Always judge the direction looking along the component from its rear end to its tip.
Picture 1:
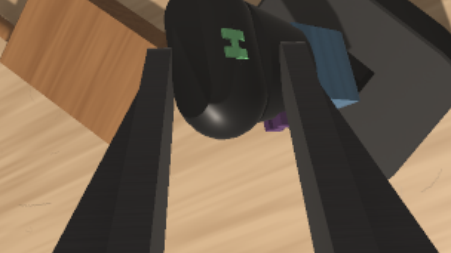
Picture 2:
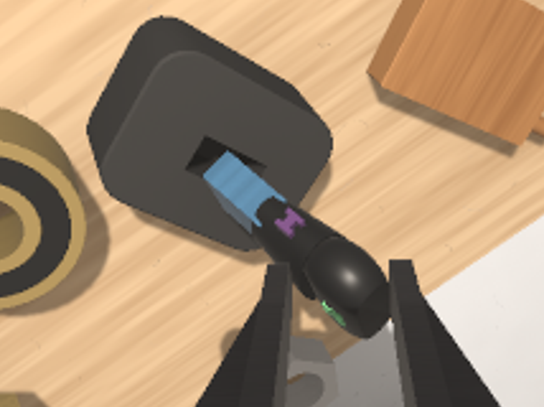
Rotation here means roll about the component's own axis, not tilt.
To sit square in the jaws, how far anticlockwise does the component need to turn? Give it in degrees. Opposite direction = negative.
-10
